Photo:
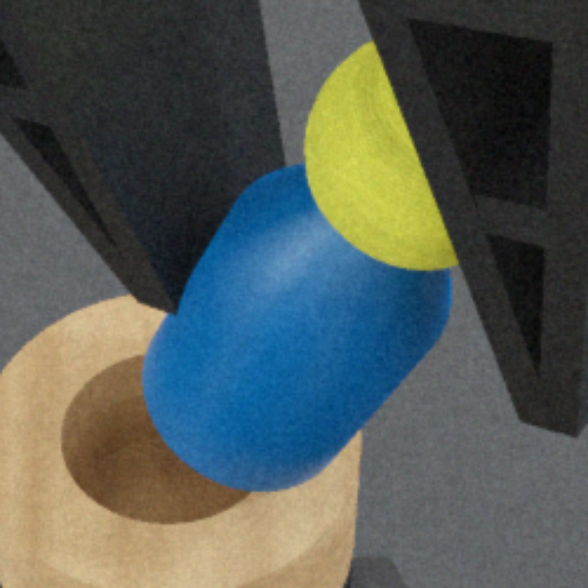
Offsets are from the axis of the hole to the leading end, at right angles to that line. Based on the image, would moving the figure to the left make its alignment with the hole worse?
No
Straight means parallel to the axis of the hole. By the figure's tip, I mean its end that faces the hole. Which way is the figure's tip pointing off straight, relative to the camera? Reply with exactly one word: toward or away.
away
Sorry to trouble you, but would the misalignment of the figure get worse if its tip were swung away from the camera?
Yes
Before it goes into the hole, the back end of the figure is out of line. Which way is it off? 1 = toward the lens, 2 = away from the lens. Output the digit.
1
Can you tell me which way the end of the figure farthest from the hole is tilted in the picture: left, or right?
Right
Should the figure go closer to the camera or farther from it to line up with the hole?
Farther
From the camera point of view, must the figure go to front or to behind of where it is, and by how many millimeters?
To behind, 1 mm
